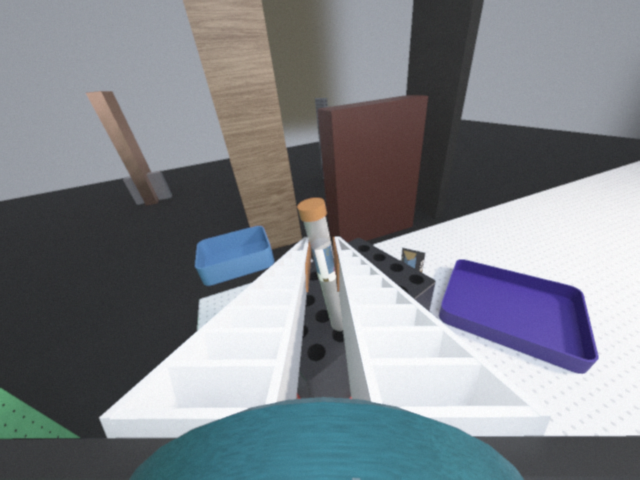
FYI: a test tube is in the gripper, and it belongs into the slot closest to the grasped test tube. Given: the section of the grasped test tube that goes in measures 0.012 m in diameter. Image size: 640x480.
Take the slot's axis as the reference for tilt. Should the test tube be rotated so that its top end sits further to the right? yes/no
yes
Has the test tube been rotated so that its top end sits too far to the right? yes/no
no
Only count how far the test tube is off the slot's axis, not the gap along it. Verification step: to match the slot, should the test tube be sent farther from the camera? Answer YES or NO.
NO
